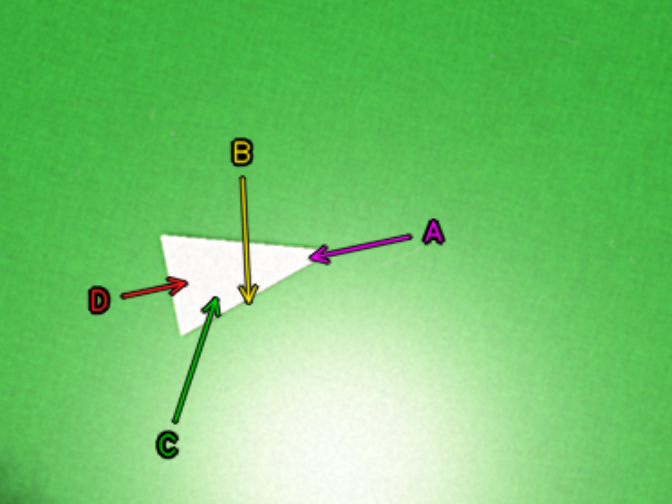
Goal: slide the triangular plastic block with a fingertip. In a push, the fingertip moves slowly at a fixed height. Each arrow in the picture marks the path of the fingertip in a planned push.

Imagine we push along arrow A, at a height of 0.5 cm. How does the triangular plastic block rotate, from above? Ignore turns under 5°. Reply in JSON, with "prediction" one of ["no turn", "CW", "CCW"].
{"prediction": "no turn"}
